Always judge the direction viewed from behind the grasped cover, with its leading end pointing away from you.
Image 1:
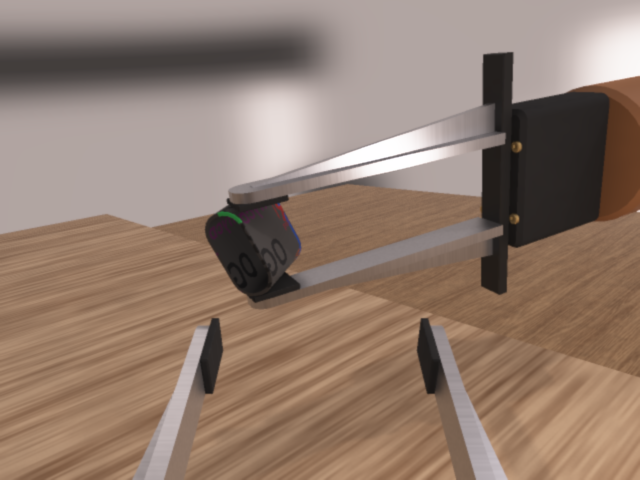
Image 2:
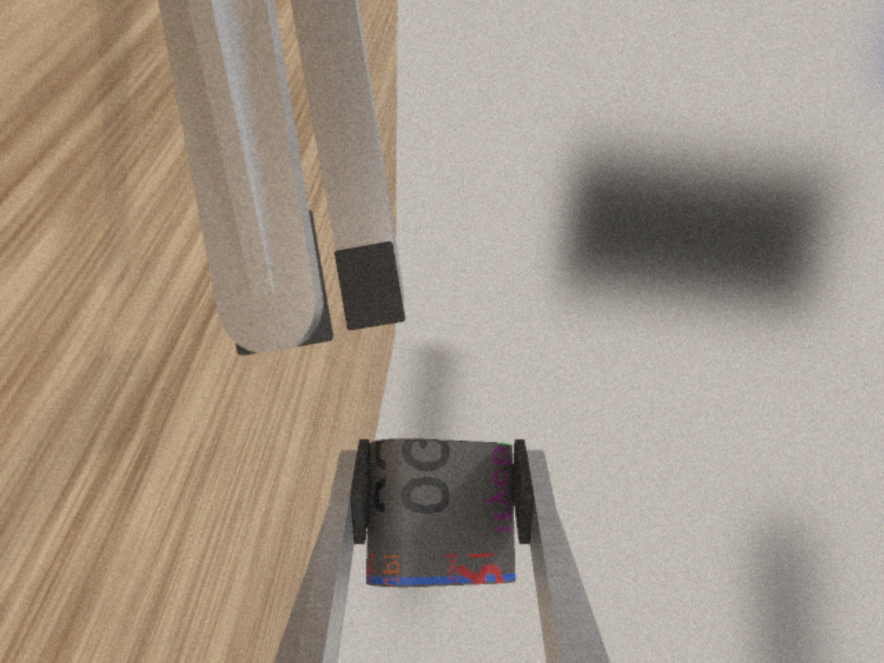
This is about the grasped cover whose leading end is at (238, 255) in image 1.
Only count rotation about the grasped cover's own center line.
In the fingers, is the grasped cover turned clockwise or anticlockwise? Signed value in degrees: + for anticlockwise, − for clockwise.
-23
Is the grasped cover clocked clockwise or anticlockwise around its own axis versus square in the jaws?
Clockwise
